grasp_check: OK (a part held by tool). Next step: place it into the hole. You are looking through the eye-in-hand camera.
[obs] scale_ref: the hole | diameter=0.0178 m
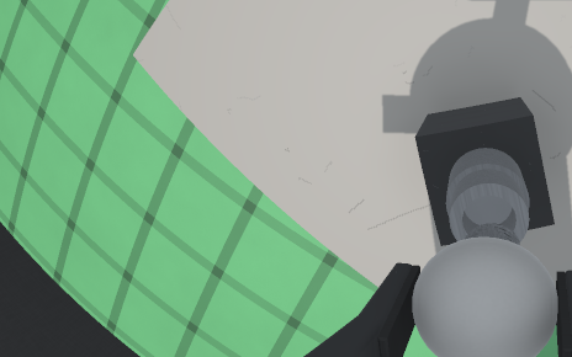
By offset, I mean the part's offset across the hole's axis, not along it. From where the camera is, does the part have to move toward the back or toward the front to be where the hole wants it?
front
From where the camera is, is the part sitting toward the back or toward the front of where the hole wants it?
back
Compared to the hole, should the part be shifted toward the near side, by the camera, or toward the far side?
Toward the near side, 1 mm.
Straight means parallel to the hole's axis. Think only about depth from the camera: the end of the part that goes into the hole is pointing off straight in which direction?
Away from the camera
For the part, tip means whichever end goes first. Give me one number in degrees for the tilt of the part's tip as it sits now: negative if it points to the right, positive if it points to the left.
-4°
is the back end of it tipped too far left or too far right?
left
